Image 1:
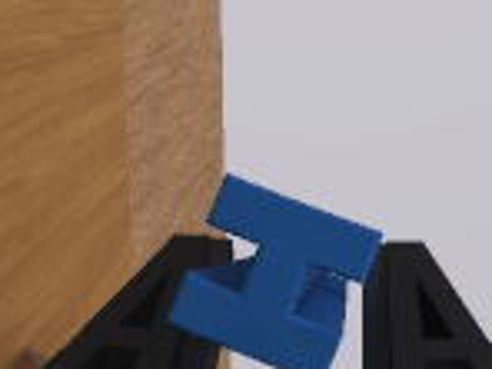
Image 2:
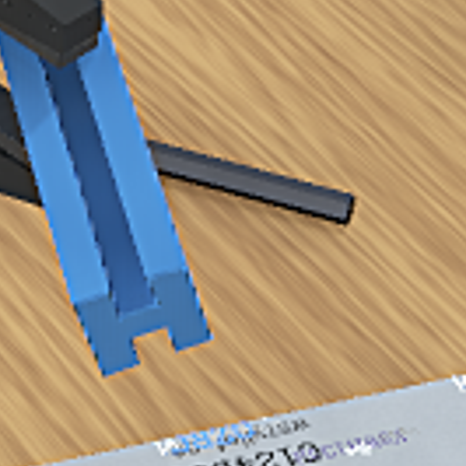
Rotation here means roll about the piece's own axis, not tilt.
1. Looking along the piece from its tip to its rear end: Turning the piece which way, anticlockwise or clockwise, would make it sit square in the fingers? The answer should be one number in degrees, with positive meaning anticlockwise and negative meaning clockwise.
-20
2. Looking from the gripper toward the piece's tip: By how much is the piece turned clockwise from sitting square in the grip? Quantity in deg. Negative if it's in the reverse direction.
+20
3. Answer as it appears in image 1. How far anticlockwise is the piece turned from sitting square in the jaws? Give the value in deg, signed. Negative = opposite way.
-20
